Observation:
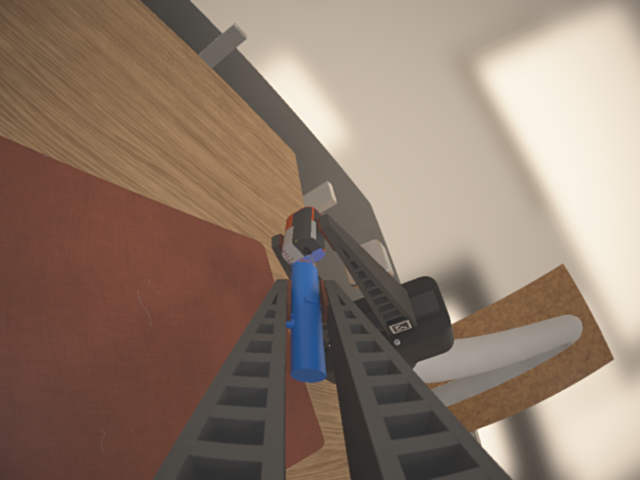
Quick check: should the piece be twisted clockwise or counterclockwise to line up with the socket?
clockwise

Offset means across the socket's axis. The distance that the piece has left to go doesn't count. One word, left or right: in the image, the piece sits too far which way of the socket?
left

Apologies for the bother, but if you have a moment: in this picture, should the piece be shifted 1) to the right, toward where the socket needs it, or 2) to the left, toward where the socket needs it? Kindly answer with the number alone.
1

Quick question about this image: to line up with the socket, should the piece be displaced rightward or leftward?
It should be displaced rightward.

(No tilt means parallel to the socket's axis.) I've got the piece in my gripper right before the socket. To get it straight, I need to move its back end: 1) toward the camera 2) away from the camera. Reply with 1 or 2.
2

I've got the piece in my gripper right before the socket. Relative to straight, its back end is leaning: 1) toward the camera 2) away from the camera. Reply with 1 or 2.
1

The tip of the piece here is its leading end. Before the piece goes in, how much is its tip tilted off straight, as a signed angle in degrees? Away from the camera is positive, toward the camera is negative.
+3°

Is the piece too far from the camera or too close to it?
Too far from the camera, by 1.3 mm.

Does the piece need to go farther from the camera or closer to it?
Closer to the camera, by 1.3 mm.

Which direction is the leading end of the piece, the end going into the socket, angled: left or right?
left

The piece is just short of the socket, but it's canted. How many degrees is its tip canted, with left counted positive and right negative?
+3°
